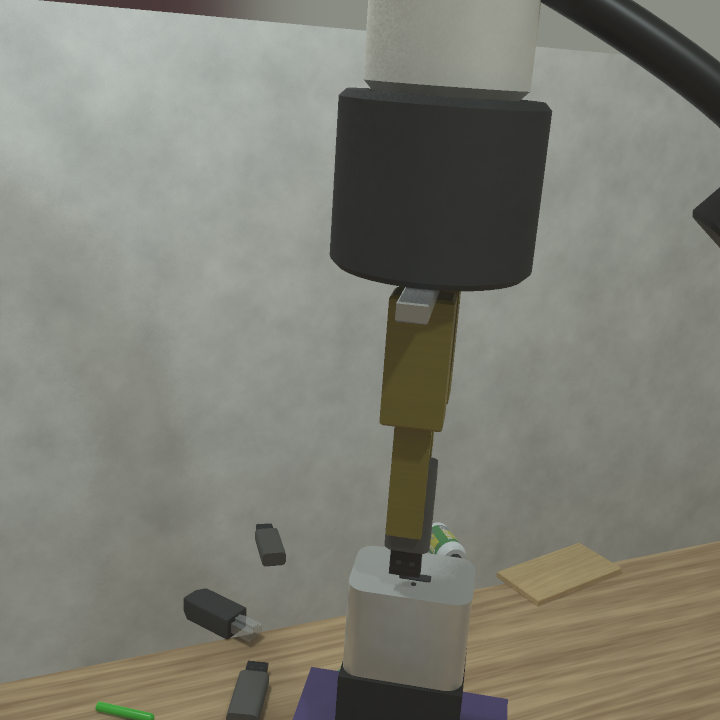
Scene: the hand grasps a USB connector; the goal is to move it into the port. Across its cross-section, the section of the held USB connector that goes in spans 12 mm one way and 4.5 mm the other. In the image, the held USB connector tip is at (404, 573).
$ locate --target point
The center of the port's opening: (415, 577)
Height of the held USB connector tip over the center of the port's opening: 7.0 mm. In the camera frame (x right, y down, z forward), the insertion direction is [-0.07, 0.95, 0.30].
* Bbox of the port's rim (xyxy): [398, 571, 431, 583]
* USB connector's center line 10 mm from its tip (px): (406, 550)
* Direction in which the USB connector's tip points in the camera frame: [-0.07, 0.95, 0.30]
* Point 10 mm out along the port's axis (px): (417, 554)
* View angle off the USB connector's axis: 58.4 degrees
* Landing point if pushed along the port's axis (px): (403, 589)
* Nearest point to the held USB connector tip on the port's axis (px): (416, 561)
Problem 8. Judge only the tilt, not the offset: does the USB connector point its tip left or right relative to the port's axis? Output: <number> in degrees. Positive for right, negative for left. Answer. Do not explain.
0.0
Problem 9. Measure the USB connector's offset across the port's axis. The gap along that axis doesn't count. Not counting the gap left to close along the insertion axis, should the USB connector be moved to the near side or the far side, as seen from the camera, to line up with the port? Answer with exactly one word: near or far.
far
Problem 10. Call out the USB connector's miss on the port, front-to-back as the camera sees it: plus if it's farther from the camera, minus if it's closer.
-9.4 mm
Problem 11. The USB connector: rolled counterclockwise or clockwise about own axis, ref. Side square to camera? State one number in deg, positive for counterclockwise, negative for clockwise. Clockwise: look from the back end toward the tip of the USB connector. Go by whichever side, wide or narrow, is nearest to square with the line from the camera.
-4.2
